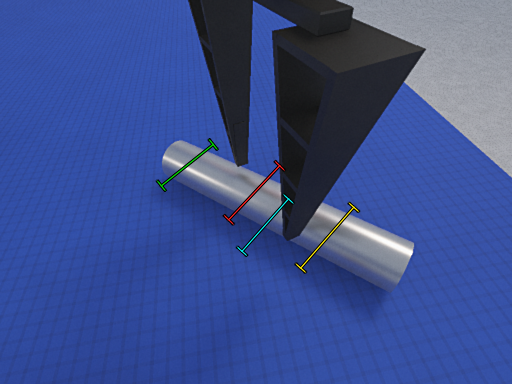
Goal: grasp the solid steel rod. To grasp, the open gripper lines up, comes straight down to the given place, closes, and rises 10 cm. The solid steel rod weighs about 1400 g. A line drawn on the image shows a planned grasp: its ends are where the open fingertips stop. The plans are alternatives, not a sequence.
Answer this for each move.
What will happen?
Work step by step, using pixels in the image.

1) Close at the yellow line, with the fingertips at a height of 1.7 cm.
Open fingertips: [300, 268] and [353, 207]
Way in: clear.
The fingers overlap it by 1.8 cm from their tips.
Width at the pads: 3.5 cm
Once gripped, the pads press on it about 10° from head-on.
Weight: about 1400 g
Center of mass: [269, 203], 5.0 cm horizontally from the middle of where it's gripped
That's more twist than the pads can resist.
Answer: It swings in the fingers, since they grip too far from its center of mass.

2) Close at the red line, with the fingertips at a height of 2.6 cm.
Open fingertips: [228, 219] and [279, 165]
Way in: clear.
The fingers overlap it by 0.8 cm from their tips.
They meet a corner or a slope.
That's too steep for friction to hold.
Answer: It slips out of the fingers as they lift.
